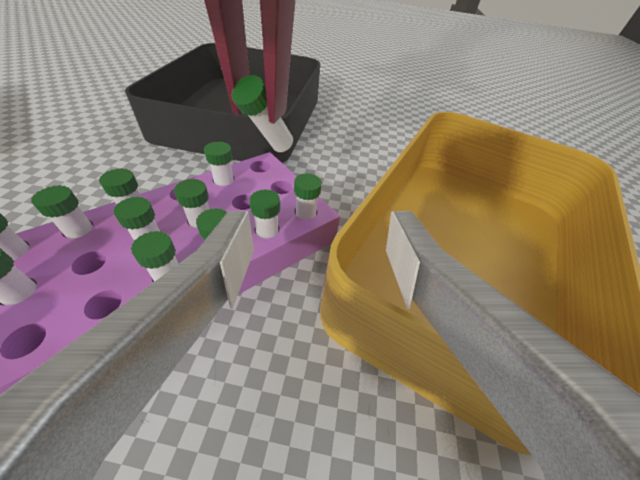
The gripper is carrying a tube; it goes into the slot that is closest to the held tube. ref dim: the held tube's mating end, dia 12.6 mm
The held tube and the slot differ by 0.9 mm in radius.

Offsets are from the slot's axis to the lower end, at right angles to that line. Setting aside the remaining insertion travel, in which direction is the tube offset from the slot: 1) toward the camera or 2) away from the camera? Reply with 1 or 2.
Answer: 1
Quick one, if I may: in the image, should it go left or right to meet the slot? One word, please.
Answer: left
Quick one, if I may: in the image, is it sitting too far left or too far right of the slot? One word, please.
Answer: right
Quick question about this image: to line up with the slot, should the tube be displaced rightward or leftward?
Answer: It should be displaced leftward.
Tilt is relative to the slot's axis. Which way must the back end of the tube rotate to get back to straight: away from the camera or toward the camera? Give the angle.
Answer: Away from the camera, 24°
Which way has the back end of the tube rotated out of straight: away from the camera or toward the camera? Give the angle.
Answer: Toward the camera, 24°
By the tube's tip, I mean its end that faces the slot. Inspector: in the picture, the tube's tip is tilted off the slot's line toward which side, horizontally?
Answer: Right
